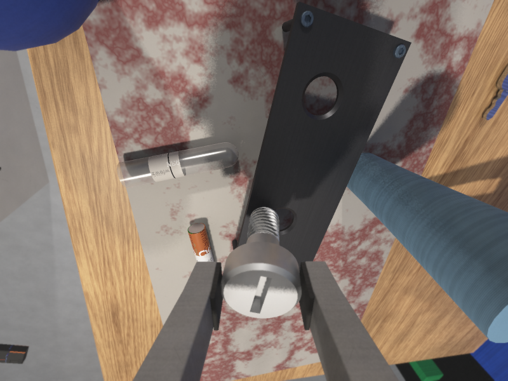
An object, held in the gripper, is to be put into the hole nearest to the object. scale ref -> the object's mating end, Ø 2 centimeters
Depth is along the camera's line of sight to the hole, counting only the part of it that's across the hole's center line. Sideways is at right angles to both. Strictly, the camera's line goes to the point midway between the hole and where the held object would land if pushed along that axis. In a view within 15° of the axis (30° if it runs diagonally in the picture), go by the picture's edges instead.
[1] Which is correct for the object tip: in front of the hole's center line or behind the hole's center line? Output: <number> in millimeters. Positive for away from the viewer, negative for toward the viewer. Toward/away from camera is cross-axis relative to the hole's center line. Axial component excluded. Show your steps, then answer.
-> Leading end at x=264, y=218, hole at x=280, y=221
Gap along the axis ≈ 5.0 mm
Pushed straight in, it lands at x=262, y=214
Its miss has a component of 14.4 px toward the viewer
Scale that way ≈ 1.11 px/mm
Offset = 14.4 / 1.11 = 13.0 mm
=> -13.0

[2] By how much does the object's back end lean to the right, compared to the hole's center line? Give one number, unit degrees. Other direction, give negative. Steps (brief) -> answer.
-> Leading end at x=264, y=218
50 mm back along its center line: x=261, y=277
If it were straight, that would be at x=287, y=275
The difference has a component of 24.1 px to the left
At about 2.0 px/mm, that's 24.1 / 2.0 = 12.0 mm
Its back end leans asin(12.0 / 50) = 14° that way, so its leading end points to the right
=> -14

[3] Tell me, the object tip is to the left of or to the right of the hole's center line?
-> left

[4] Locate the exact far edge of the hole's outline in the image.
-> x=285, y=231

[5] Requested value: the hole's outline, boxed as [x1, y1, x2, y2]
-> [267, 209, 294, 233]

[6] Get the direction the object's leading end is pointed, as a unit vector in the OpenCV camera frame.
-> [0.07, -0.51, 0.86]
